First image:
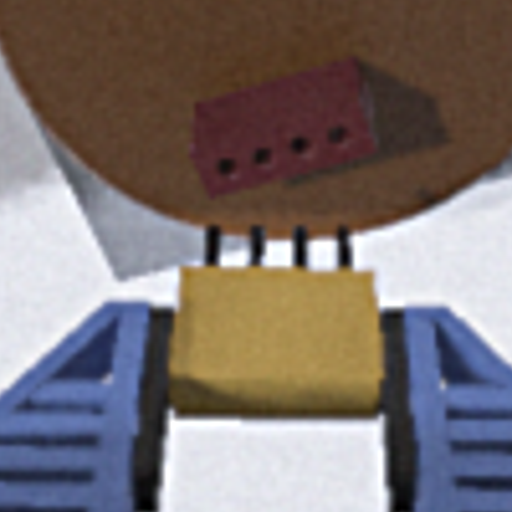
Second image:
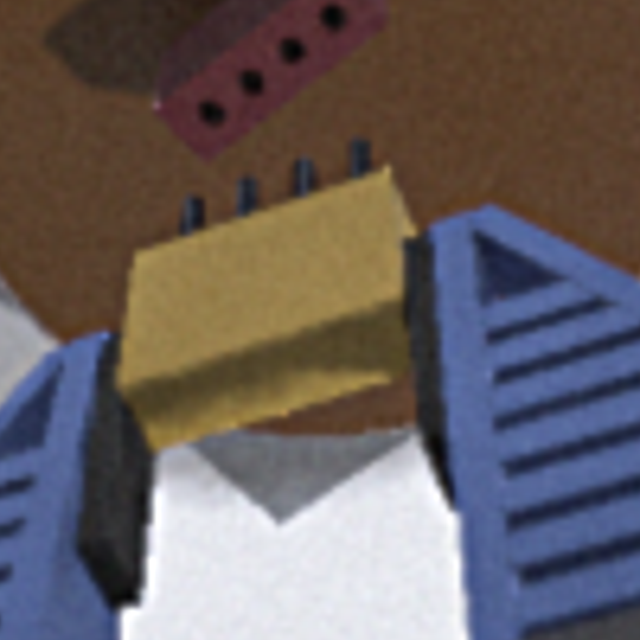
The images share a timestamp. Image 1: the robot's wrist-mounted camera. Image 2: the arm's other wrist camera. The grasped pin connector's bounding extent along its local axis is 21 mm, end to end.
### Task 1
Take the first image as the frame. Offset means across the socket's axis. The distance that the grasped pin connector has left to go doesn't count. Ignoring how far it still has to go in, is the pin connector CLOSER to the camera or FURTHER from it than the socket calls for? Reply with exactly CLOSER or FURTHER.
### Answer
CLOSER
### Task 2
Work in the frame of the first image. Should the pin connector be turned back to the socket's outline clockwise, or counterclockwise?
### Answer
counterclockwise
